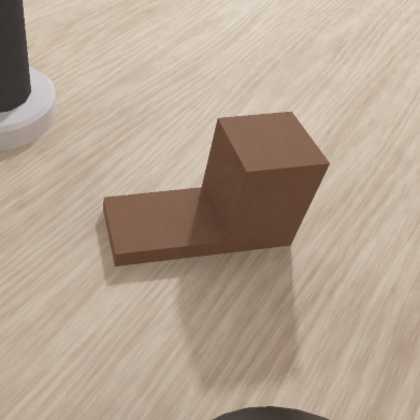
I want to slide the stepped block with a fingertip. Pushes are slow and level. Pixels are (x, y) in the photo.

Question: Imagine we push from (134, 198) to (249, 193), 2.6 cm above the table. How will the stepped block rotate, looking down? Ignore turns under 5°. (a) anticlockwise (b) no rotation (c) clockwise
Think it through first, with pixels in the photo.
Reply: In the photo, it goes mostly right.
The center of mass is at (235, 192).
The push's line passes through the center of mass.
Pushing right, through the center of mass, slides it with almost no turn.
Answer: b
